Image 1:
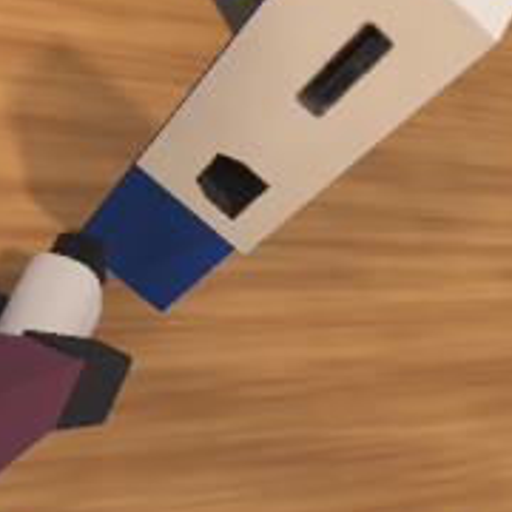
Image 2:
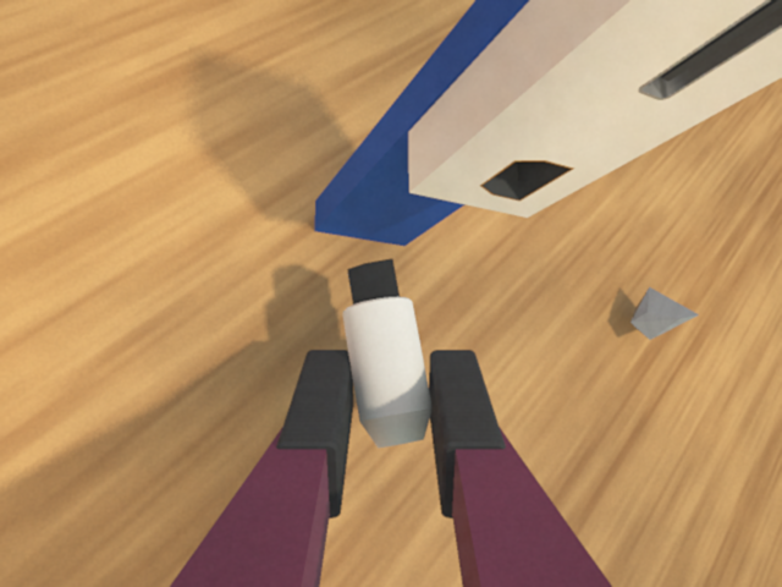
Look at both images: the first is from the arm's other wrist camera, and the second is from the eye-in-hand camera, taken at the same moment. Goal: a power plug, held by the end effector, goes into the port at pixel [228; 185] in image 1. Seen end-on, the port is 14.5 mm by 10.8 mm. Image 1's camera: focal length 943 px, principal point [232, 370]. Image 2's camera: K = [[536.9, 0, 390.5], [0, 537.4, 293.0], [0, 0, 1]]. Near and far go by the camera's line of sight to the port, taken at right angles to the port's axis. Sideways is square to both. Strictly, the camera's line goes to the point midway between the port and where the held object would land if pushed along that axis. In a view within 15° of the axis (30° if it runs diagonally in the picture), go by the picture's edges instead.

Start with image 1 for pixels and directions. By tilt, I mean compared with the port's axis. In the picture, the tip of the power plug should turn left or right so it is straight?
right

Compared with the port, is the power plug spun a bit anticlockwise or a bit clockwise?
anticlockwise

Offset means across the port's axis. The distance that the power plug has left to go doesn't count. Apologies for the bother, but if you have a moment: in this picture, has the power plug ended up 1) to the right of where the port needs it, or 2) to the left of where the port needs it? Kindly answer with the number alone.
2

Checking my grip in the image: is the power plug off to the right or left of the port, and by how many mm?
Left, 15.1 mm

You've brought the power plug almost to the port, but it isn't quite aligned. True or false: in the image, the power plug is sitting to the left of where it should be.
True

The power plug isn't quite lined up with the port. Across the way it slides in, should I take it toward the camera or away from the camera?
toward
